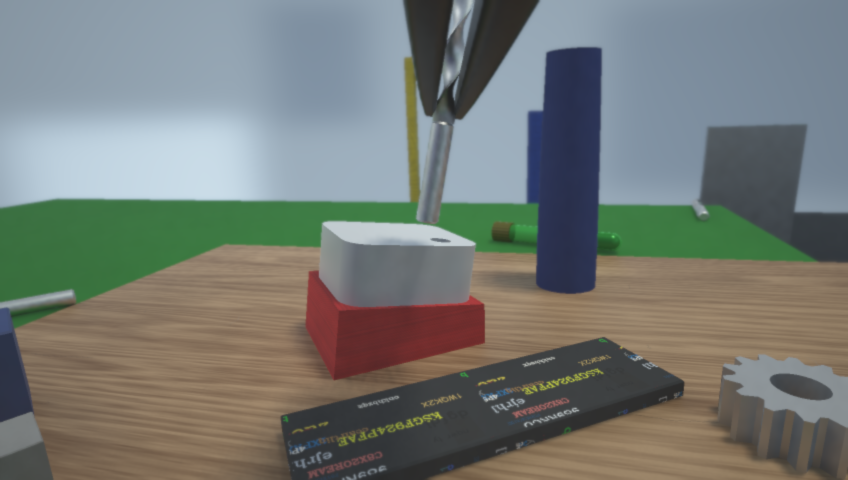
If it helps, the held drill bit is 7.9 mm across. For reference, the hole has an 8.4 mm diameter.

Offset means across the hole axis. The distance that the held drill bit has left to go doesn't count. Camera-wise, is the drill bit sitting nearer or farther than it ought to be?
nearer
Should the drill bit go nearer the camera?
No
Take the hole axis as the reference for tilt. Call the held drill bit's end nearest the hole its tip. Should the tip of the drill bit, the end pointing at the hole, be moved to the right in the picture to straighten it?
Yes
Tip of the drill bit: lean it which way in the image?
Right
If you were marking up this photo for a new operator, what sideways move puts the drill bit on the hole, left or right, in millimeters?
Right, 6 mm
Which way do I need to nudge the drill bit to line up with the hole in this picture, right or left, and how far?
Right, 6 mm
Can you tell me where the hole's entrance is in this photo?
[440, 240]
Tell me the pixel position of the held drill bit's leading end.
[426, 222]
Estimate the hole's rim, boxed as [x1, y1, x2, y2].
[429, 238, 451, 242]
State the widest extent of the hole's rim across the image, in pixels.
21 px
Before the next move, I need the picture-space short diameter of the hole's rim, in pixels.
4 px
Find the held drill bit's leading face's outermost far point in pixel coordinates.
[427, 221]
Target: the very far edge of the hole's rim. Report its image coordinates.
[440, 238]
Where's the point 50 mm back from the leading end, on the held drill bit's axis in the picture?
[450, 76]
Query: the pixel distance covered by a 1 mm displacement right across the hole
2.6
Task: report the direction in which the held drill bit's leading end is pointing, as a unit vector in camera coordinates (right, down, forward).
[-0.16, 0.97, 0.16]
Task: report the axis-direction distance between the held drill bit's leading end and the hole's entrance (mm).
9 mm
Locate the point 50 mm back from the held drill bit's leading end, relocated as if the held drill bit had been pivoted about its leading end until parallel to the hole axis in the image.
[442, 74]
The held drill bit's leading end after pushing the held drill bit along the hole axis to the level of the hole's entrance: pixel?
[424, 247]
